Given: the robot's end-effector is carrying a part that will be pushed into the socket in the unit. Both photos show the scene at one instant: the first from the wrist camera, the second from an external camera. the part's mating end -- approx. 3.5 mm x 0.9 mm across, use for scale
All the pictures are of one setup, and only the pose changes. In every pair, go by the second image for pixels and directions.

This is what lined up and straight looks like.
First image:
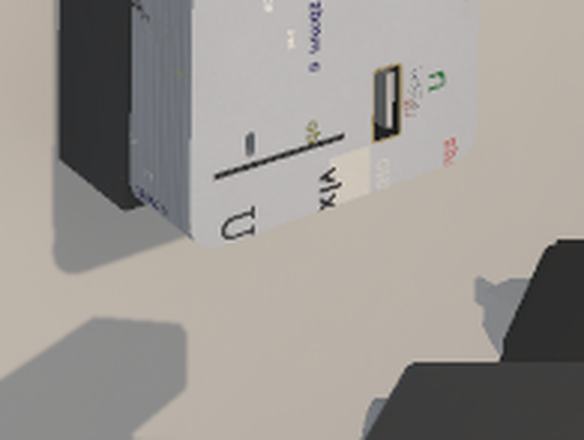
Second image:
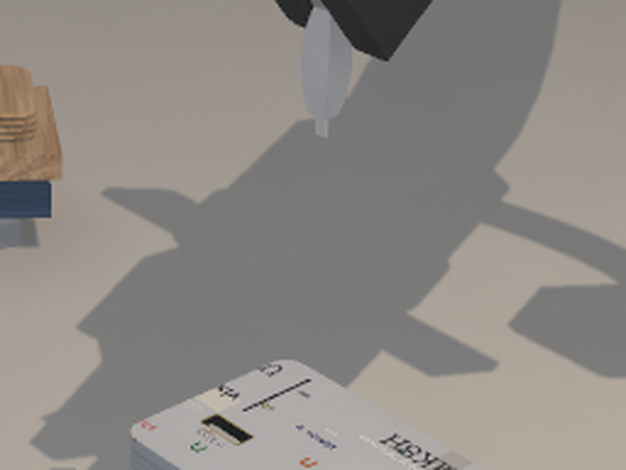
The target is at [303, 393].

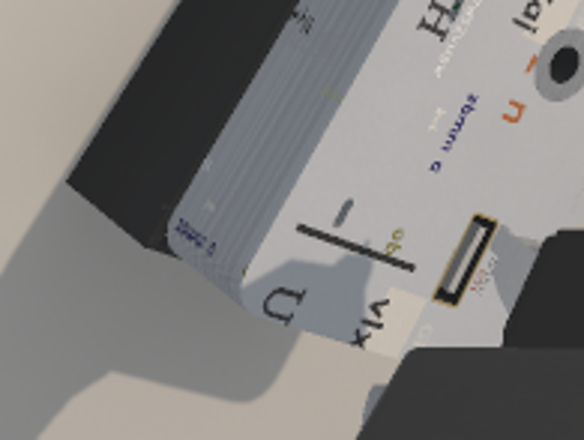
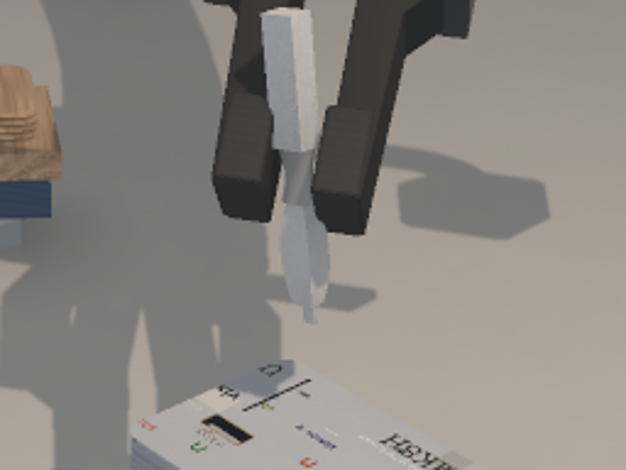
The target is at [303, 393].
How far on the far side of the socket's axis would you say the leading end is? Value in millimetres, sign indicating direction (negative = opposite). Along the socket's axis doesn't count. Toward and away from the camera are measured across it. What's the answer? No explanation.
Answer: -9

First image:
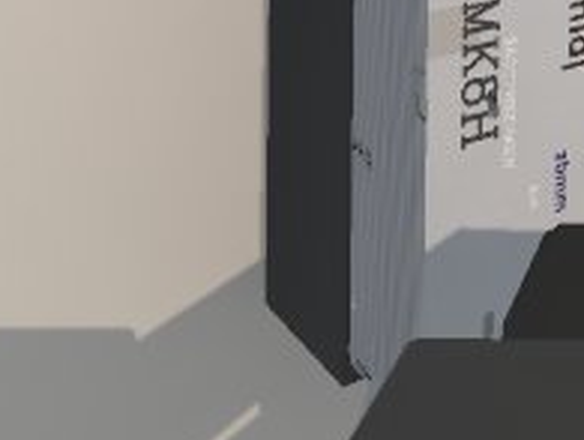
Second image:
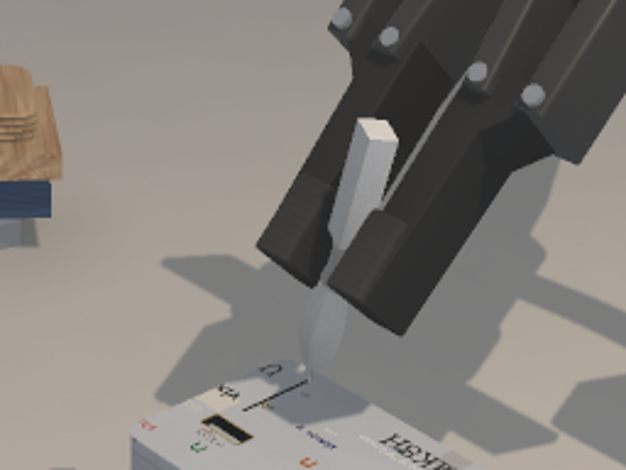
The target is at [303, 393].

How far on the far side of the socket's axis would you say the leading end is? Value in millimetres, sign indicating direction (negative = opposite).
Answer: 1
